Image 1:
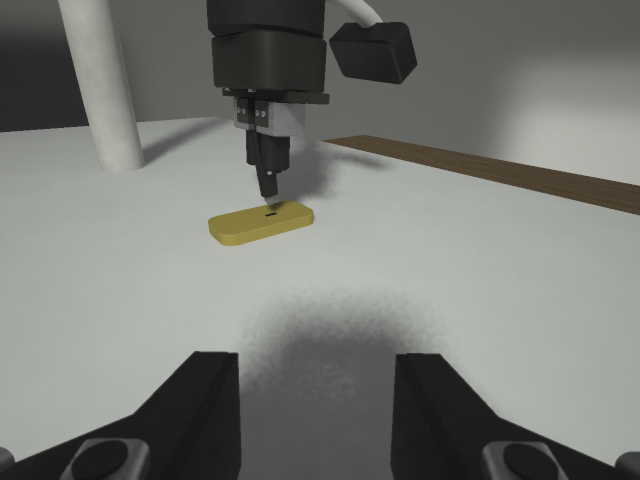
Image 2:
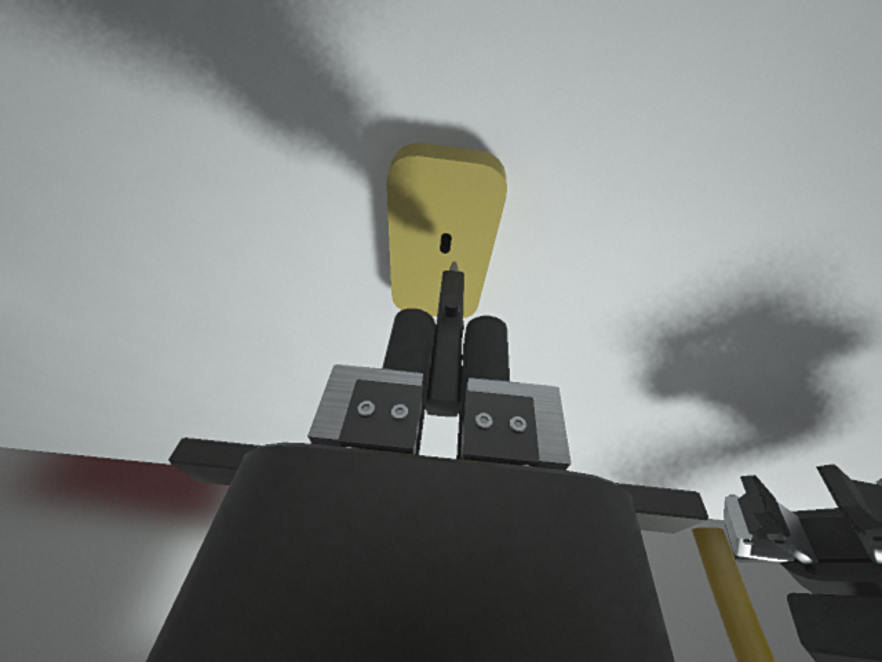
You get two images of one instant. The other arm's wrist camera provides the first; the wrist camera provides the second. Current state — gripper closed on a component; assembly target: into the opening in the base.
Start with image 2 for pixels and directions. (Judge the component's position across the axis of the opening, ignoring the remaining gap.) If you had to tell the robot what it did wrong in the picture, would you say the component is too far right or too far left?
I'd say it's too far right.
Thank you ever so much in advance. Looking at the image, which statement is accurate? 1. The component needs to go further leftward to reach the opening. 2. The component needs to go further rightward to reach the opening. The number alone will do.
1
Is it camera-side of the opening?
No.
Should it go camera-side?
Yes.
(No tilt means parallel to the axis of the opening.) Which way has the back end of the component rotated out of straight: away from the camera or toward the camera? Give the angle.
Away from the camera, 5°
